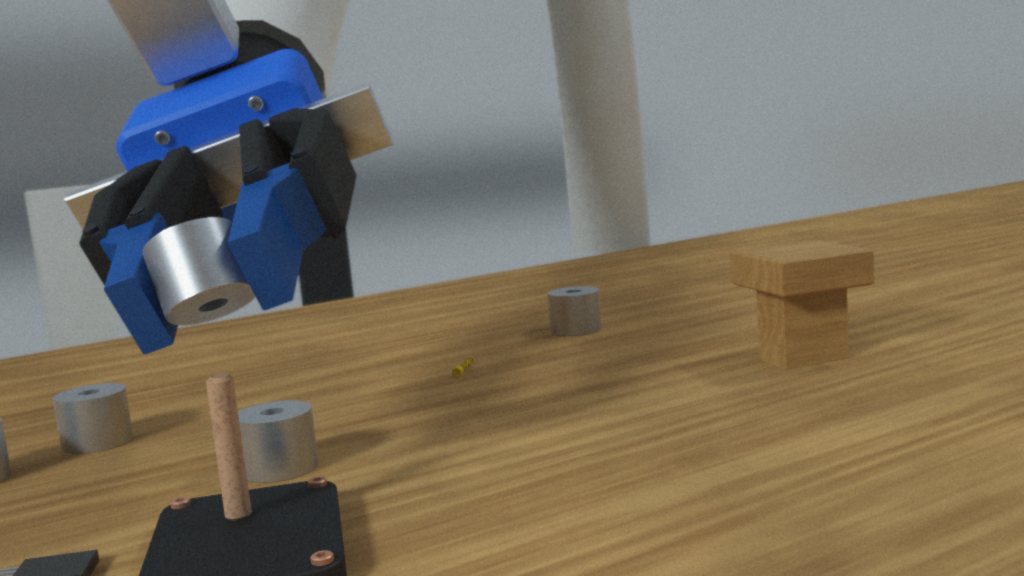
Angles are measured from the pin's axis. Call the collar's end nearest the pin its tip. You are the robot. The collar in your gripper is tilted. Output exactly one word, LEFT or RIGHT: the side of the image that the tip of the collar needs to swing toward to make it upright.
LEFT
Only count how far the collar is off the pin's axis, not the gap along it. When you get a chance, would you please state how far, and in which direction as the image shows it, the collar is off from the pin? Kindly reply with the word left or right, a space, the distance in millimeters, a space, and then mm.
right 1.1 mm
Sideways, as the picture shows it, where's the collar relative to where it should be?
Too far right
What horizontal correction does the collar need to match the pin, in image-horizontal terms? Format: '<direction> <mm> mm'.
left 1.1 mm
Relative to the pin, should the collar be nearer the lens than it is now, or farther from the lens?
Nearer
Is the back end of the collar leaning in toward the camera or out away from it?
away
